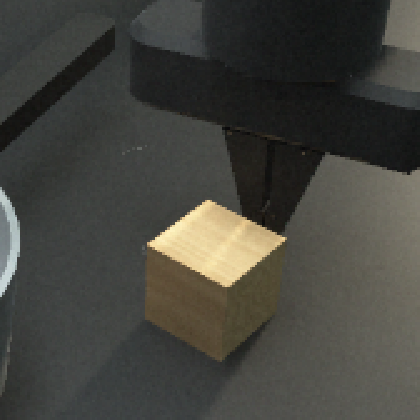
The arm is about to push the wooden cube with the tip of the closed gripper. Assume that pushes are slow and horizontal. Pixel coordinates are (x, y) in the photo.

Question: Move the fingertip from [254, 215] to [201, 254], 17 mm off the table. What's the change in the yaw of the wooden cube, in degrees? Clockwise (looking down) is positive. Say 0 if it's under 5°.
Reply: -18

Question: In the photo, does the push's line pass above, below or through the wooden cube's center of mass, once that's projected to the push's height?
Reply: Above it

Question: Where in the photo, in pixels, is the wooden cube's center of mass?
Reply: [214, 279]

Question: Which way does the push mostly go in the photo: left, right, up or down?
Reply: left
